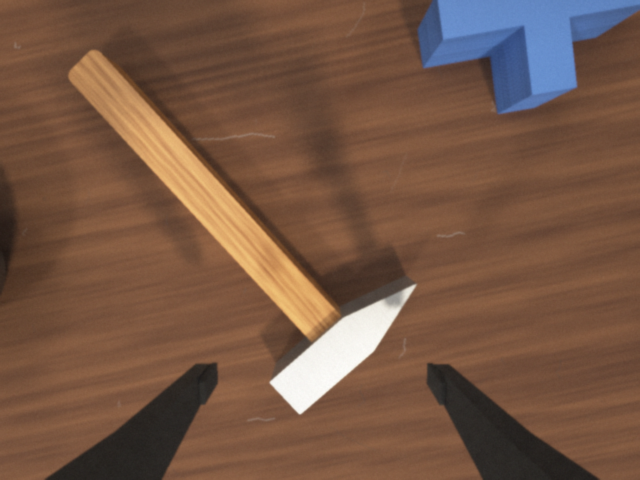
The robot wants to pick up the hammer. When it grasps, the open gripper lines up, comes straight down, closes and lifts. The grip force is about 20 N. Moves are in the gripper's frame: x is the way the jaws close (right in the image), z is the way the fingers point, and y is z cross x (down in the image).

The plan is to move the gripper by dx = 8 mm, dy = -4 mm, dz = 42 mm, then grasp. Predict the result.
It's held firmly, and lifts cleanly.

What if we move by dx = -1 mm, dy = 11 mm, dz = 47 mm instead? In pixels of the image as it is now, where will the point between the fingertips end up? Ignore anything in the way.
[320, 352]

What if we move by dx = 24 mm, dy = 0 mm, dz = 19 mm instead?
[377, 353]

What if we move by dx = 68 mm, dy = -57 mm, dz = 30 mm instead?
[471, 222]

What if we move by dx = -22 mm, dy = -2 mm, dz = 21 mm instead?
[272, 346]

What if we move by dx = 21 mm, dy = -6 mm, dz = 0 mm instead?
[376, 358]

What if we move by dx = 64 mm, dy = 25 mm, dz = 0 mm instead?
[485, 435]
